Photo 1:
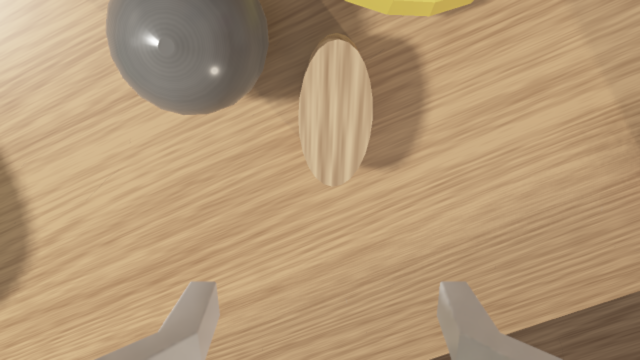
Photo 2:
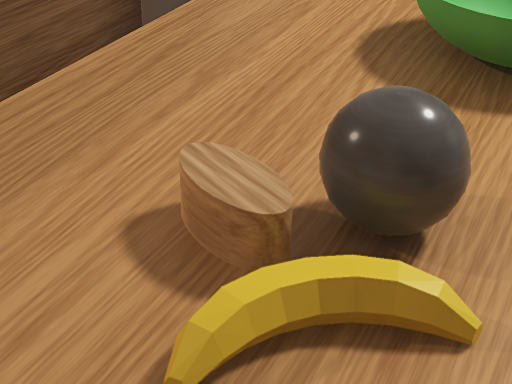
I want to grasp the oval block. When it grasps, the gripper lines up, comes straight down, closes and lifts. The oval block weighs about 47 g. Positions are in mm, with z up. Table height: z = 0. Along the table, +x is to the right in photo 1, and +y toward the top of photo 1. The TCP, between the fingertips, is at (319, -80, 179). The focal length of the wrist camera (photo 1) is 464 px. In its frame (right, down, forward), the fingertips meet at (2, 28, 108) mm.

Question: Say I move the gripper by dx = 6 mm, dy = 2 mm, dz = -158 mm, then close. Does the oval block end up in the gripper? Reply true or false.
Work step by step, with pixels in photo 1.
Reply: Open fingertips: (291, 115) and (385, 114)
Their height above the table: 21 mm
Way in: clear.
The fingers overlap it by 13 mm from their tips.
Width at the pads: 37 mm
Once gripped, the pads press on it head-on.
Weight: about 47 g
Center of mass: (334, 109), 2 mm horizontally from the middle of where it's gripped
The pads can hold that.
Answer: true

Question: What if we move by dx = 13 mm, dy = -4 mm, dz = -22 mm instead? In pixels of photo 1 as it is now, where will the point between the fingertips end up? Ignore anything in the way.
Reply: (373, 263)

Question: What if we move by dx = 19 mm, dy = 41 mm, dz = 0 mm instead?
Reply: (426, 129)
